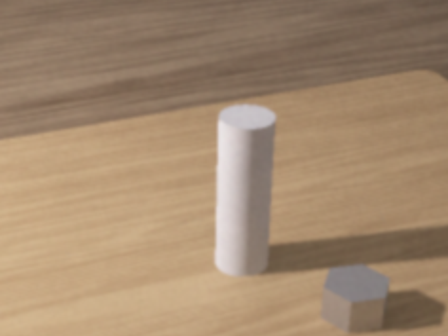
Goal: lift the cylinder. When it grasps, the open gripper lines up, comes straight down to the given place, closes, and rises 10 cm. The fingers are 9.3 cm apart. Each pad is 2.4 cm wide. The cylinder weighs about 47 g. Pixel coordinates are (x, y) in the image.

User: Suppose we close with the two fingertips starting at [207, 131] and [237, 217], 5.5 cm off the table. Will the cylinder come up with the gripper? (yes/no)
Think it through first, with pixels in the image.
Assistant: Way in: clear.
The fingers overlap it by 3.1 cm from their tips.
Width at the pads: 2.7 cm
Once gripped, the pads press on it about 5° from head-on.
Weight: about 47 g
Center of mass: [244, 192], 0.9 cm horizontally from the middle of where it's gripped
The pads can hold that.
Answer: yes
